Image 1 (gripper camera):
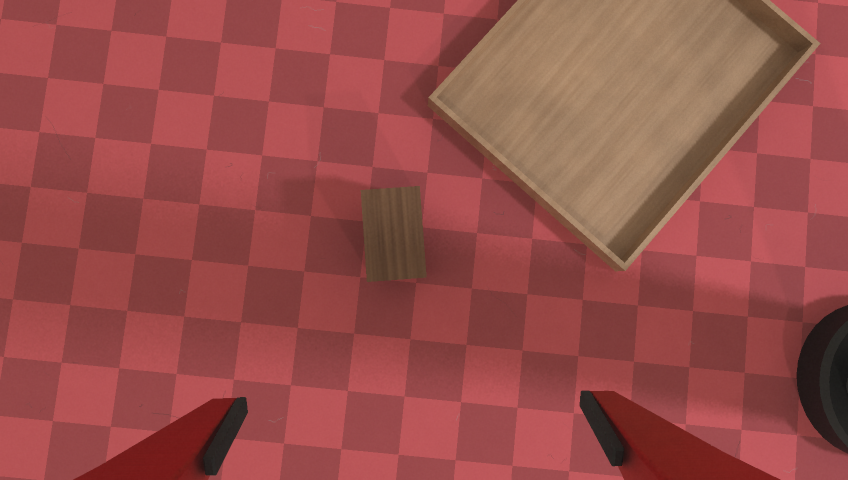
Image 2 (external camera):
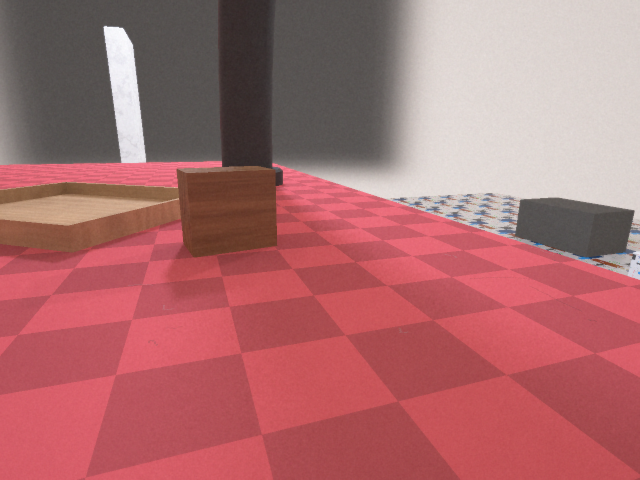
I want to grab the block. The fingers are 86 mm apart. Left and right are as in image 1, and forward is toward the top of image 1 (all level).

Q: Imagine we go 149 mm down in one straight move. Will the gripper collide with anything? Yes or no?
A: No
